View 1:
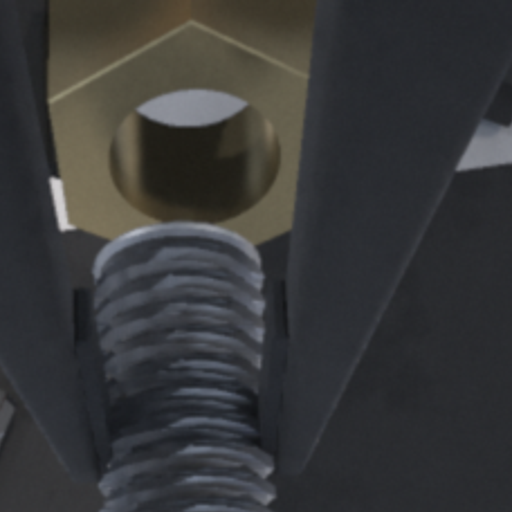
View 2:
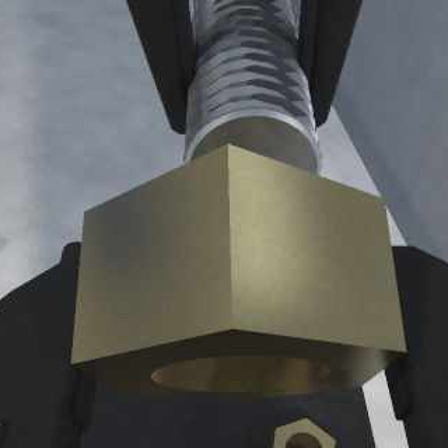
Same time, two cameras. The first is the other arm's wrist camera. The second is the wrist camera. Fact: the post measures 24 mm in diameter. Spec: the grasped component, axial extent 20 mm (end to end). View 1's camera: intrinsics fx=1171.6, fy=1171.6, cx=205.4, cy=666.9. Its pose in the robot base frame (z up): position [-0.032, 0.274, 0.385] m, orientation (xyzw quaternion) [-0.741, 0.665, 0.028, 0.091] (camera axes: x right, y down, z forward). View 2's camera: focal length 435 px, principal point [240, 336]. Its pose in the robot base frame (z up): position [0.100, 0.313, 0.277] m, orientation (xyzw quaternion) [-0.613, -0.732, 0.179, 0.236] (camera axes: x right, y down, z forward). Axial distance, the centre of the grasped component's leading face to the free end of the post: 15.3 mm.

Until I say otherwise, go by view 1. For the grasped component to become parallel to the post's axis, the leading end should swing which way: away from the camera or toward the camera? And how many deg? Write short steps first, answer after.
Leading end at [194, 162]
20 mm back along its center line: [189, 60]
If it were straight, that would be at [188, 35]
The difference has a component of 22.1 px away from the camera
At about 4.68 px/mm, that's 22.1 / 4.68 = 4.7 mm
Its back end leans asin(4.7 / 20) = 14° that way, so its leading end points toward the camera
Answer: 14° away
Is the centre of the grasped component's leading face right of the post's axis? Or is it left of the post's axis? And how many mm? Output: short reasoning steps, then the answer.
Leading end at [194, 162], post at [177, 263]
Gap along the axis ≈ 15.3 mm
Pushed straight on, it lands at [199, 263]
Its miss has a component of 22.1 px right
Scale that way ≈ 7.19 px/mm
Offset = 22.1 / 7.19 = 3.1 mm
Answer: 3.1 mm right
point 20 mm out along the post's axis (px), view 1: [171, 132]
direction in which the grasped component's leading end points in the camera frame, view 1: [0.04, 0.92, -0.39]
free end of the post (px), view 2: [253, 176]
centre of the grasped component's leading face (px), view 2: [236, 245]
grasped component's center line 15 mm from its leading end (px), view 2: [239, 339]
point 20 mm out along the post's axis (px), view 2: [258, 268]
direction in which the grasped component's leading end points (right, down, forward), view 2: [-0.03, -0.96, 0.29]
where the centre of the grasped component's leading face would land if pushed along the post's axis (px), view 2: [235, 177]
